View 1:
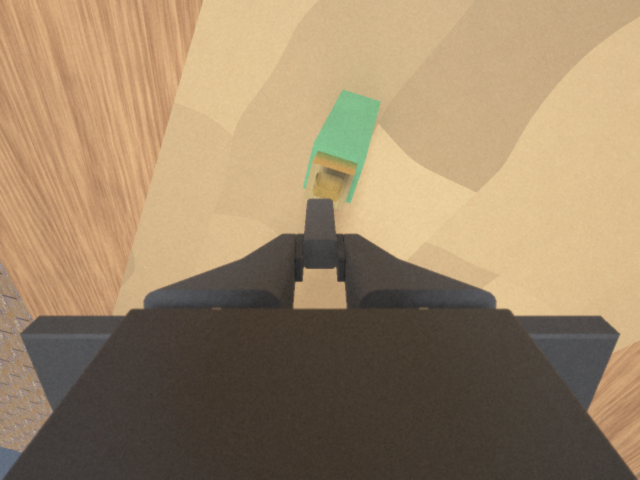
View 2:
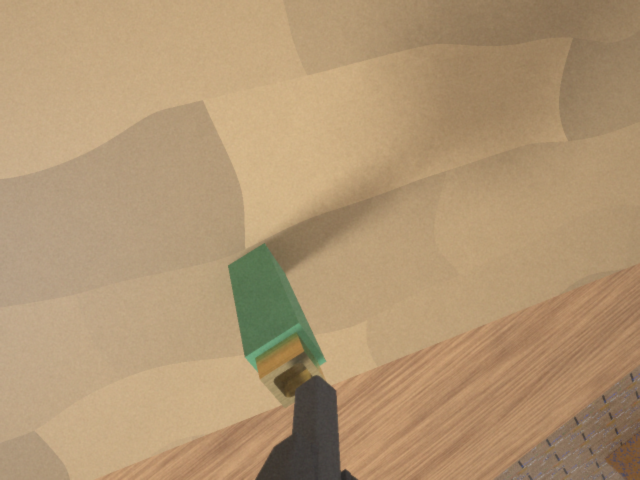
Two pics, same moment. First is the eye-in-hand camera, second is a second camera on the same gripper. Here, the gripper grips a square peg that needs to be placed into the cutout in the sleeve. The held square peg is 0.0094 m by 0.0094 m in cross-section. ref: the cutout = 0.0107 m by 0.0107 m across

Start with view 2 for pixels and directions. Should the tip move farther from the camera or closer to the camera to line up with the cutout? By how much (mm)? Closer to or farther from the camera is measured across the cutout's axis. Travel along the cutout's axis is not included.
1 mm farther
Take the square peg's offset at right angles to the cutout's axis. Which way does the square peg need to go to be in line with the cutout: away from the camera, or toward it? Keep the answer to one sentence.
It needs to go away from the camera.
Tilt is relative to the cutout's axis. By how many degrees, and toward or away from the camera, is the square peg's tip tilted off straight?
5.0 degrees, away from the camera.
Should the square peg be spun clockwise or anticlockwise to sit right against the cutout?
clockwise
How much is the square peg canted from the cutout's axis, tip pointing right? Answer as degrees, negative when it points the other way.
+16.3
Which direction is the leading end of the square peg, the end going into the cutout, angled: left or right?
right
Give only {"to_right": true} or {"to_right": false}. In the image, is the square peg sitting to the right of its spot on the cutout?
{"to_right": true}
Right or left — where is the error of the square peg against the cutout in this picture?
Right
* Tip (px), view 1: (319, 210)
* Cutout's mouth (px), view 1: (327, 187)
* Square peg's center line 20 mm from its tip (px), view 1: (319, 233)
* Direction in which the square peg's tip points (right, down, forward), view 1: [0.00, -0.43, 0.90]
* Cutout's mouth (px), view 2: (294, 380)
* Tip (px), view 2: (315, 391)
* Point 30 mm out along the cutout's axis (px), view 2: (323, 466)
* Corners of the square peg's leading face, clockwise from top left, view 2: (293, 390), (316, 373), (338, 392), (315, 408)
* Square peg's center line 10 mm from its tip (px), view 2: (315, 419)
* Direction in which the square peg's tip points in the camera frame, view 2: [0.00, -0.38, 0.92]
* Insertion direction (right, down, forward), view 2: [-0.29, -0.37, 0.88]
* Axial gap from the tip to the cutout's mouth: 9 mm
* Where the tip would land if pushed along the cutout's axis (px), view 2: (308, 371)
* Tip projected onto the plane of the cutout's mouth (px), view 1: (324, 198)
